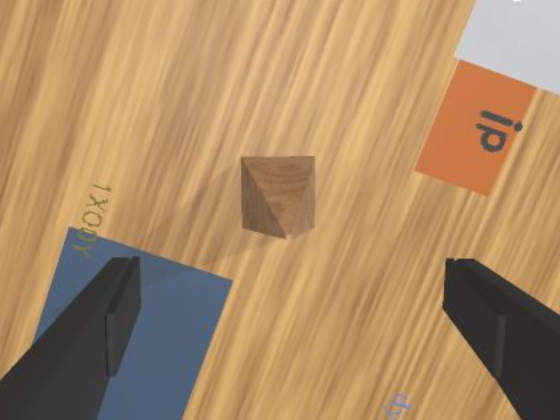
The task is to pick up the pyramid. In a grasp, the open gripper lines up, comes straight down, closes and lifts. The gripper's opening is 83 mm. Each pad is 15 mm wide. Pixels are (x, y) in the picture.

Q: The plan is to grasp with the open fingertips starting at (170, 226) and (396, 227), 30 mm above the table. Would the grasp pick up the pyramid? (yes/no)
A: yes
